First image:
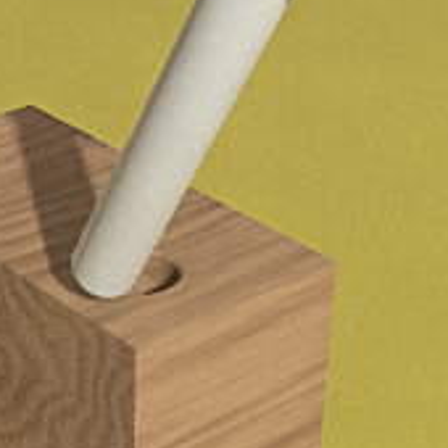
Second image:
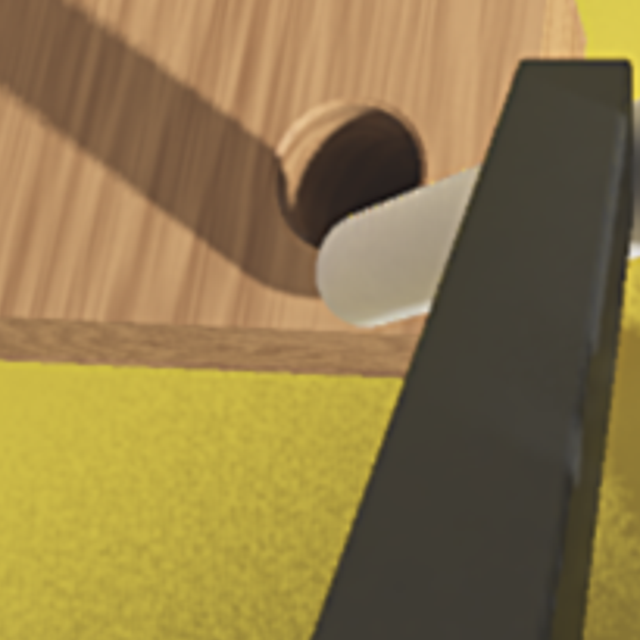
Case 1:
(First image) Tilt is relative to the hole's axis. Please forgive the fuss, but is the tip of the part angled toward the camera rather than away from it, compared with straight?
No
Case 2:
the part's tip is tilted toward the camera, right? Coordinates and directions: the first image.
no
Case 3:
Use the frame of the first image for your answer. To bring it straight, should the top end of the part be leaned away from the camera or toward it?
Lean it 23 degrees away from the camera.
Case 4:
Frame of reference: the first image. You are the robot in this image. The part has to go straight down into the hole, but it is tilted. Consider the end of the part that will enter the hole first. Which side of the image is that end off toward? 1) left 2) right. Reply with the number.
1
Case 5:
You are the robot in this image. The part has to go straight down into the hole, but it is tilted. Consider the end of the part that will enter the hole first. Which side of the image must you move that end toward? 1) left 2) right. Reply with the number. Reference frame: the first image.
2
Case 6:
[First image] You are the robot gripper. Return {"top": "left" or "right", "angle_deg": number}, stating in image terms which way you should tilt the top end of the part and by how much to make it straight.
{"top": "left", "angle_deg": 18}
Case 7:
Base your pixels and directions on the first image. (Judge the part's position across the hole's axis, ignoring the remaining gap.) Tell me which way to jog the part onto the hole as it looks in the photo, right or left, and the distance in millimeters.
Right, 4.0 millimeters
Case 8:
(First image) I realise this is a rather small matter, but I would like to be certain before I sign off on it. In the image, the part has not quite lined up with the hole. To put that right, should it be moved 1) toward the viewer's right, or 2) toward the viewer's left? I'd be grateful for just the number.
1
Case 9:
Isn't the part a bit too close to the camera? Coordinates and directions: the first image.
Yes
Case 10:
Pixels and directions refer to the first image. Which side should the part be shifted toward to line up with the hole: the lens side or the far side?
the far side
